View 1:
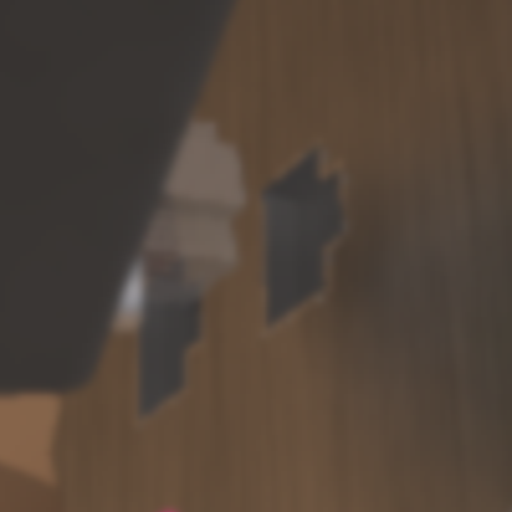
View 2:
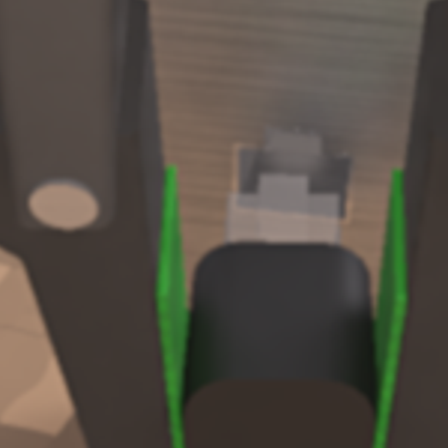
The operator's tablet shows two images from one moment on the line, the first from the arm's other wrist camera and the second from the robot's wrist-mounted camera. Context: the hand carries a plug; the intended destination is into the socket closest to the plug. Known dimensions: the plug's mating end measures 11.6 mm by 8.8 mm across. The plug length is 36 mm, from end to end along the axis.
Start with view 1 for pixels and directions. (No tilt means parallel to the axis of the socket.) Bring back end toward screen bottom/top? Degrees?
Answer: Toward screen top, 8°
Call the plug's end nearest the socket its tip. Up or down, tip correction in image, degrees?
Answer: Down 8°
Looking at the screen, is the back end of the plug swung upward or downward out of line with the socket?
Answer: downward
